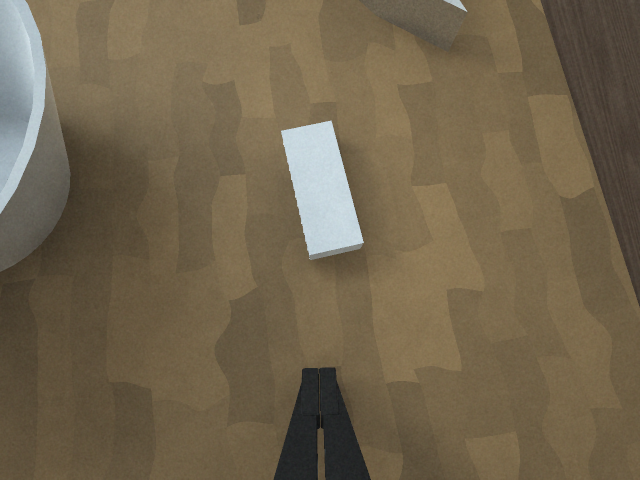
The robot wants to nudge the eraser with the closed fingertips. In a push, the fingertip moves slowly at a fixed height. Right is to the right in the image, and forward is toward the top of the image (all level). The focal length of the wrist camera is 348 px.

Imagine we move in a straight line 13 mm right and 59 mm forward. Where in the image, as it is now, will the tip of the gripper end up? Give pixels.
[349, 231]

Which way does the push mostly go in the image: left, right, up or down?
up

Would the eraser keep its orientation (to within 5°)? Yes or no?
No
